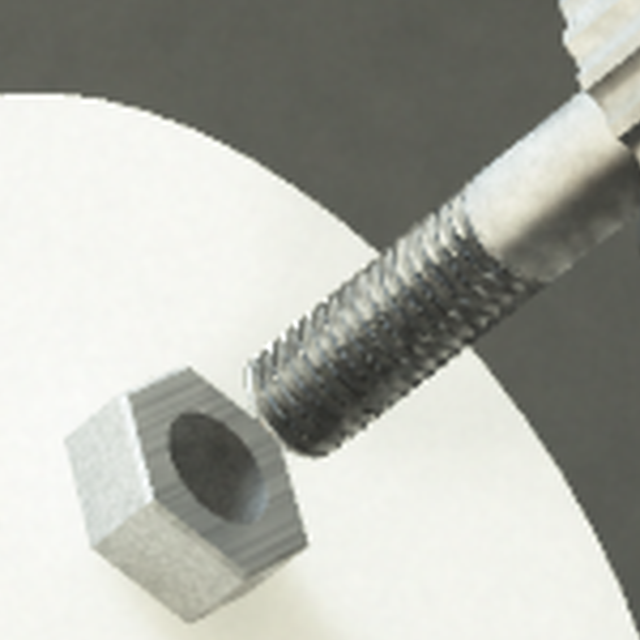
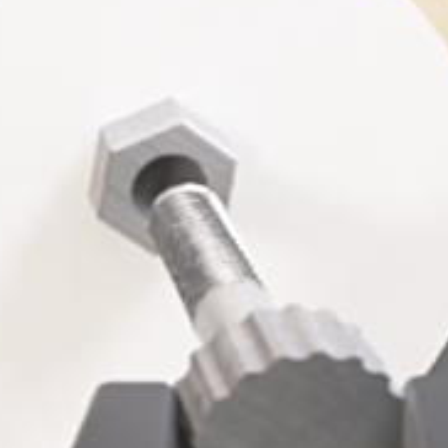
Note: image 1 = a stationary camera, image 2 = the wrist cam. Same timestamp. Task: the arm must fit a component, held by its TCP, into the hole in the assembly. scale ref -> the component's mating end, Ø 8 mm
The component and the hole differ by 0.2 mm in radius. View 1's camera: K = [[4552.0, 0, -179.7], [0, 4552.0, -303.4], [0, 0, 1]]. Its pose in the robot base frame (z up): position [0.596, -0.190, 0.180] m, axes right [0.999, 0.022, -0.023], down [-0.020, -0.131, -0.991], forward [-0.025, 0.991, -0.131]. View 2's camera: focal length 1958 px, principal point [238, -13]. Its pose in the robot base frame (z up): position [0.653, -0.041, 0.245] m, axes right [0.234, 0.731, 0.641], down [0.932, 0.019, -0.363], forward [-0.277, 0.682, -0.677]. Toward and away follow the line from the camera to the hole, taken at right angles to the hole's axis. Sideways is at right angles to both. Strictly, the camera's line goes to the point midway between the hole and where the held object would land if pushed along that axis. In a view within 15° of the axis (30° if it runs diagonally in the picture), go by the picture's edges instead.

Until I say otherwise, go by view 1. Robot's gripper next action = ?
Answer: It's lined up and straight, so guide it straight in.
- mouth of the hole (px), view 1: [217, 467]
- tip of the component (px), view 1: [288, 408]
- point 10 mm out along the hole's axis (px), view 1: [319, 386]
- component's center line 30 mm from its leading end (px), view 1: [612, 150]
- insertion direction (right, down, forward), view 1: [-0.60, 0.60, 0.53]
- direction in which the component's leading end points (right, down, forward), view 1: [-0.60, 0.60, 0.53]
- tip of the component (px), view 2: [184, 218]
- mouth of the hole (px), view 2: [169, 189]
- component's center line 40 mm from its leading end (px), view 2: [289, 428]
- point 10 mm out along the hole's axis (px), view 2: [190, 231]
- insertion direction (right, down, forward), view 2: [-0.25, -0.33, 0.91]
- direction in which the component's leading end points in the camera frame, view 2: [-0.25, -0.33, 0.91]
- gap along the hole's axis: 7.2 mm
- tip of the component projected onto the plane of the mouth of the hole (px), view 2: [169, 188]
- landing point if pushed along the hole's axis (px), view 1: [216, 466]
